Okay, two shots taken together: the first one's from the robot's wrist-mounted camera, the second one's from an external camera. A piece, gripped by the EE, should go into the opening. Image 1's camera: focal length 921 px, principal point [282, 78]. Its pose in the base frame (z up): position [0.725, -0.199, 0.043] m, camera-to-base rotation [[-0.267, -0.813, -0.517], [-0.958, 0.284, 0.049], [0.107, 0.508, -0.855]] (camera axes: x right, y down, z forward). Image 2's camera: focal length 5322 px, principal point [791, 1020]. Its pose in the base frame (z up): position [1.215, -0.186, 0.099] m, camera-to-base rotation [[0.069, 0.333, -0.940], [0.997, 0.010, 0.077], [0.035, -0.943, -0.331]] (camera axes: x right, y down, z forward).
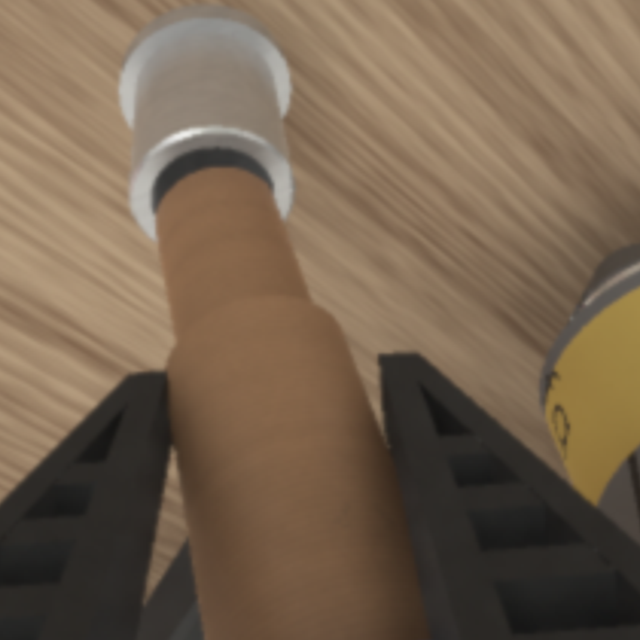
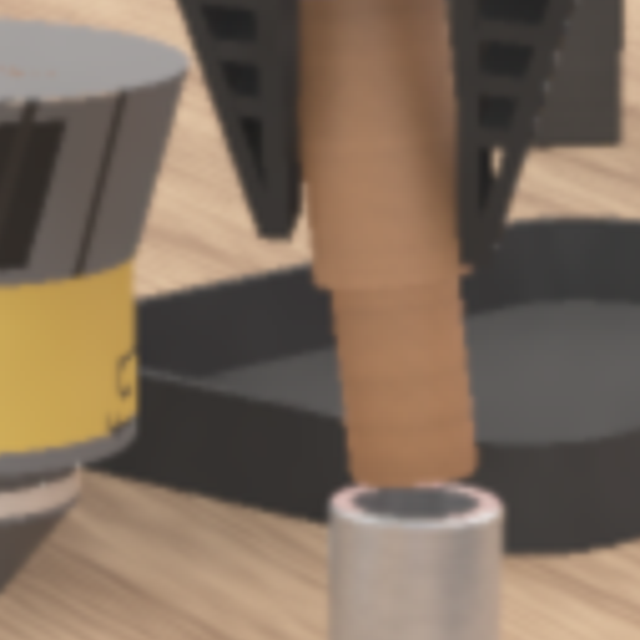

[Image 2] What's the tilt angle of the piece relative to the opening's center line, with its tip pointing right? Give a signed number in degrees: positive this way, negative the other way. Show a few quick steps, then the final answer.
Tip at [414, 475]
30 mm back along its center line: [384, 189]
If it were straight, that would be at [418, 190]
The difference has a component of 34.1 px left
At about 9.64 px/mm, that's 34.1 / 9.64 = 3.5 mm
Its tail end leans asin(3.5 / 30) = 7° that way, so its tip points right
Answer: 7
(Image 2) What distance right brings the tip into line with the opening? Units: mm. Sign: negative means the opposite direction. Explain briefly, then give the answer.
Tip at [414, 475], opening at [416, 502]
Gap along the axis ≈ 2.9 mm
Pushed straight in, it lands at [414, 502]
Its miss has a component of 1.4 px left
Scale that way ≈ 9.47 px/mm
Offset = 1.4 / 9.47 = 0.1 mm
Answer: 0.1
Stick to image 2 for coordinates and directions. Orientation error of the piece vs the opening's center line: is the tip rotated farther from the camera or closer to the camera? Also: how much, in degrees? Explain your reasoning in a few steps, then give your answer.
If it were straight, the piece would be seen about 76° from end-on
It's seen about 80° from end-on
Its tail end leans 80 - 76 = 4° farther from the camera, so its tip points closer to the camera
Answer: closer, 4 deg
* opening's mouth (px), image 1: [213, 198]
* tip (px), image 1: [215, 214]
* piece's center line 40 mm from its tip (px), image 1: [311, 566]
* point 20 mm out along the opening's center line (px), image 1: [222, 332]
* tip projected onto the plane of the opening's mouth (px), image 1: [214, 197]
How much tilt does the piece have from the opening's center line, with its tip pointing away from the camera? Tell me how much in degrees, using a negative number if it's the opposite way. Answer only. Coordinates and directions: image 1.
-1
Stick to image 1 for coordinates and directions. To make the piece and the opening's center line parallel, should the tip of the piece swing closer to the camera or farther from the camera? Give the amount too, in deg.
farther, 1 deg
